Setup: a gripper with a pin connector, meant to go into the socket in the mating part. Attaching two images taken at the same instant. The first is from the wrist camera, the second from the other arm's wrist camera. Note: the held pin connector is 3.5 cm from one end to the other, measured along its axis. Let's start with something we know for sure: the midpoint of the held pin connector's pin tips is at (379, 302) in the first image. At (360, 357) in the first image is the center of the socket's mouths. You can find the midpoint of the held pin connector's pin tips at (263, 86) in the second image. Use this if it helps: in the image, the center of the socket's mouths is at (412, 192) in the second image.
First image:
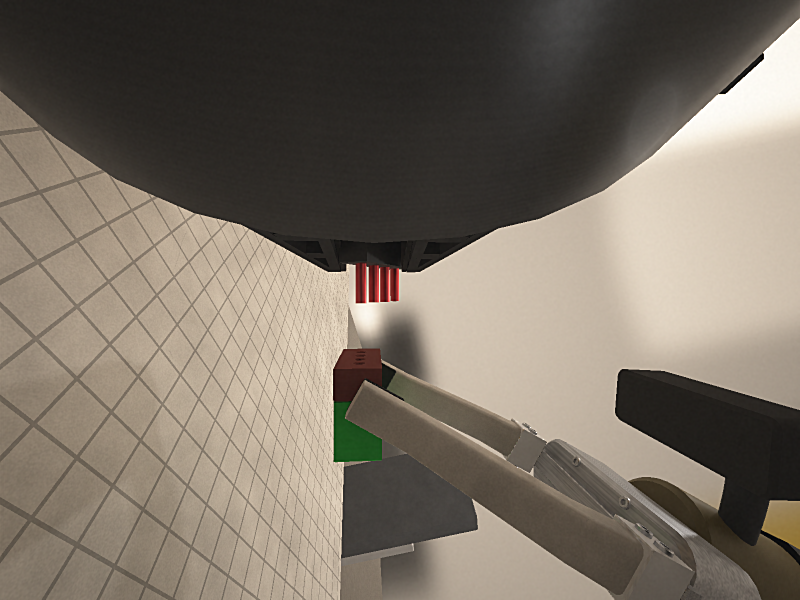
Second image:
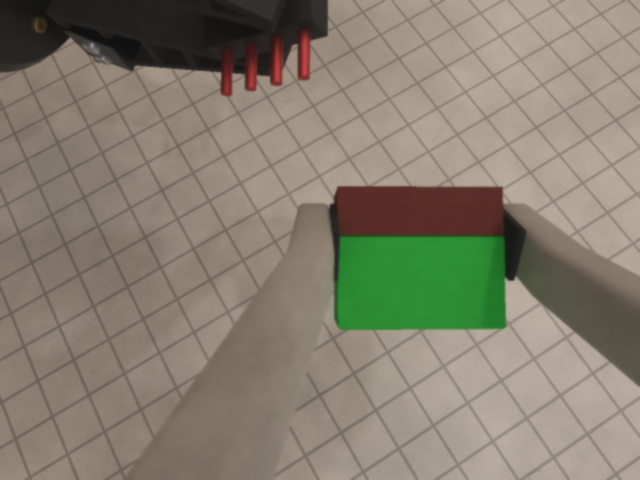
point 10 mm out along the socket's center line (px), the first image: (360, 335)
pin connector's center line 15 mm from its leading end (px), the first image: (379, 256)
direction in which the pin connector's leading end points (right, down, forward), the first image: [0.00, 1.00, 0.03]
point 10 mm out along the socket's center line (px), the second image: (411, 156)
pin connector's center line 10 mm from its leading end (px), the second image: (263, 49)
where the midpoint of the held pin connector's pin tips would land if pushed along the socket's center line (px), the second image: (262, 186)
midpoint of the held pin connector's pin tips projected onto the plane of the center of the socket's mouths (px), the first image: (379, 382)

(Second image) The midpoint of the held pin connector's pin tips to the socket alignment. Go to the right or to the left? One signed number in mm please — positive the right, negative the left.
40.0

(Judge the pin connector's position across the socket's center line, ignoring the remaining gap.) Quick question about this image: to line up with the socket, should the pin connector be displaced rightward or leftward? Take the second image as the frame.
It should be displaced rightward.

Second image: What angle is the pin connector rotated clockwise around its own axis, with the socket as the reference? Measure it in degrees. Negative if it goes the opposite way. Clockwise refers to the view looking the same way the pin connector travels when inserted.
27.8

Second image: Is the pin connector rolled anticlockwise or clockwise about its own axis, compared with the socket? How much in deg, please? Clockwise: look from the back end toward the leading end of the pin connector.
clockwise, 27.8 degrees

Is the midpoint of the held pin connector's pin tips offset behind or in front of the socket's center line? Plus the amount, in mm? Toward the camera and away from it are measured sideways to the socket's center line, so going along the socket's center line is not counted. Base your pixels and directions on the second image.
in front, 11.0 mm

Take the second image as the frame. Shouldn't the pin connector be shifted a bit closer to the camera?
No

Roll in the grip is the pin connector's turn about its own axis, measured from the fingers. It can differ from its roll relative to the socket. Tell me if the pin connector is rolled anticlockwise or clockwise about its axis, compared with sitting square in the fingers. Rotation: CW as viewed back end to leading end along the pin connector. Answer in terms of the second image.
clockwise

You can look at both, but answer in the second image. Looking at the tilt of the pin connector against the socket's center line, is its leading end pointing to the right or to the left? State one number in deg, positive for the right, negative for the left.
-0.3
